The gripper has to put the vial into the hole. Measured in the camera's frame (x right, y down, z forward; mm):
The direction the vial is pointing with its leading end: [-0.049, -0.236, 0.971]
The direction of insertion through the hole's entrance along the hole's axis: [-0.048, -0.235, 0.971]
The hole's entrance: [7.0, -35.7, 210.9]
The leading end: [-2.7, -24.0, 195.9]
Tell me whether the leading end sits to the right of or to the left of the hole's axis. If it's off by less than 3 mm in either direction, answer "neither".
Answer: left
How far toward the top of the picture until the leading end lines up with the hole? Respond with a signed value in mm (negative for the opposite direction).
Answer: 7.8
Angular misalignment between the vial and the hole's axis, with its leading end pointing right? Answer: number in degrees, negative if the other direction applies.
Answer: 0
